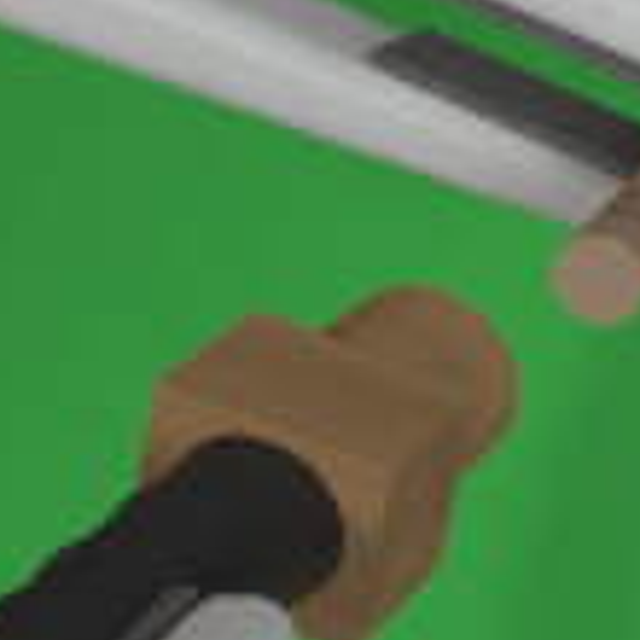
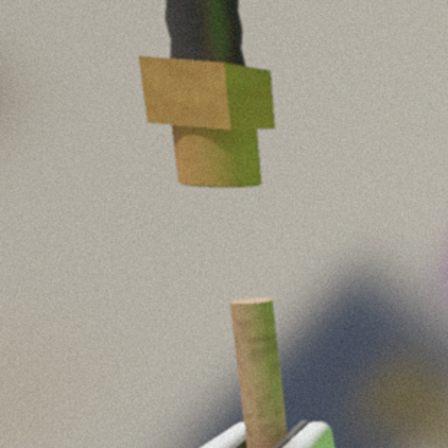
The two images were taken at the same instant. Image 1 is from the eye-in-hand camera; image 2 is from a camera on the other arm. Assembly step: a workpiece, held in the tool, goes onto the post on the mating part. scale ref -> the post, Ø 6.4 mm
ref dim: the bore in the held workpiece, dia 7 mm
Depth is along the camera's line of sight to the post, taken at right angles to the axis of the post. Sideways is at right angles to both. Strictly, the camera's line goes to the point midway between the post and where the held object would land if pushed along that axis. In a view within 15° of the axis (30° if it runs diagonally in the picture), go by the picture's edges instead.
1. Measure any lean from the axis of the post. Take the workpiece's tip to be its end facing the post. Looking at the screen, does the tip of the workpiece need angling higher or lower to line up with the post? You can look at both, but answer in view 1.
Lower
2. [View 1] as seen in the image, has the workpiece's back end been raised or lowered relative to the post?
it's been lowered.
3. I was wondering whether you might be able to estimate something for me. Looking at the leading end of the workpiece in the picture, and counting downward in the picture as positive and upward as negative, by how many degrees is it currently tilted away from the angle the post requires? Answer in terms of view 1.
-2.0°
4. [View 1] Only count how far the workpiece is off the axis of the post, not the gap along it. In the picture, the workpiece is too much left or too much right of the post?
Too much left
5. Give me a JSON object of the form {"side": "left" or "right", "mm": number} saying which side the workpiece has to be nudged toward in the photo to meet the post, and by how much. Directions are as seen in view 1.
{"side": "right", "mm": 3.4}
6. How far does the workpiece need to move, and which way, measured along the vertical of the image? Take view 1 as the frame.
1.8 mm toward the bottom
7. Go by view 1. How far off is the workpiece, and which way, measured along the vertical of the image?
1.8 mm toward the top
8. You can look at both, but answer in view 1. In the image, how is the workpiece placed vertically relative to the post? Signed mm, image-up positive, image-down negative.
+1.8 mm
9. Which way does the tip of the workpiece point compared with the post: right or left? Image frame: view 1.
Right
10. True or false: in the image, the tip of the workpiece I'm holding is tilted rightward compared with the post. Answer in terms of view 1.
True
